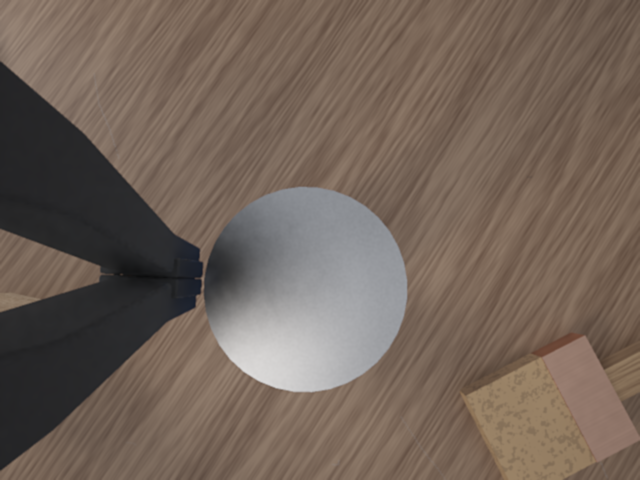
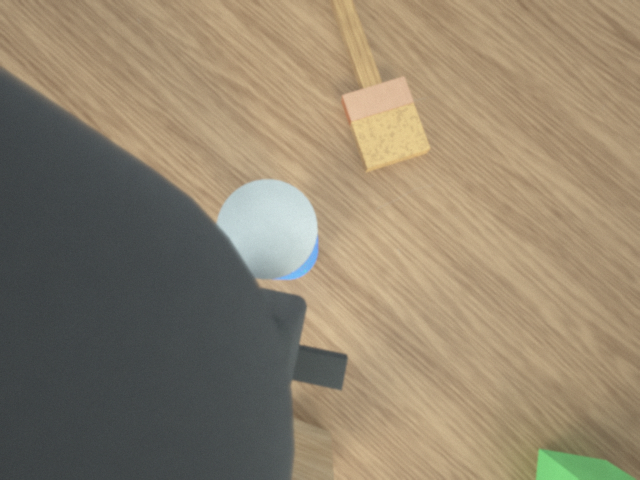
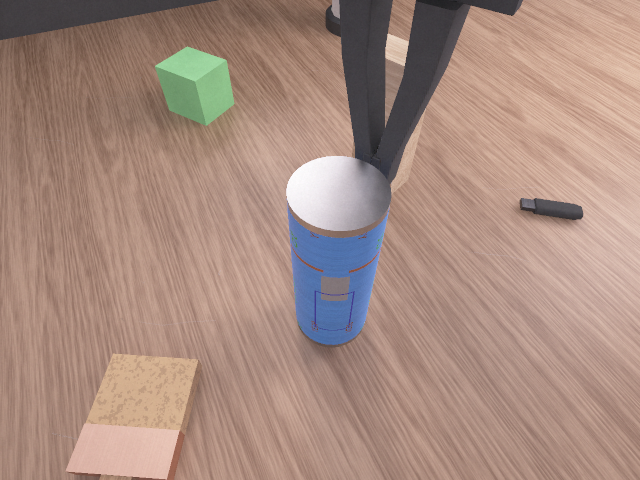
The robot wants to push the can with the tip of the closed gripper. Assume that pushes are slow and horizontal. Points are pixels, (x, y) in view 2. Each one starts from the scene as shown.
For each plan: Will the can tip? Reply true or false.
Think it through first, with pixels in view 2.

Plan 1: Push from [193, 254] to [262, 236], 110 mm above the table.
Center of mass: [280, 241]
The push is 110 mm up, and the edge of the base is 26 mm past the center of mass.
Tipping takes table friction over about 0.2, and most tables have more.
Answer: true

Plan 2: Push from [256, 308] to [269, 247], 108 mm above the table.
Center of mass: [280, 241]
The push is 108 mm up, and the edge of the base is 26 mm past the center of mass.
Tipping takes table friction over about 0.2, and most tables have more.
Answer: true
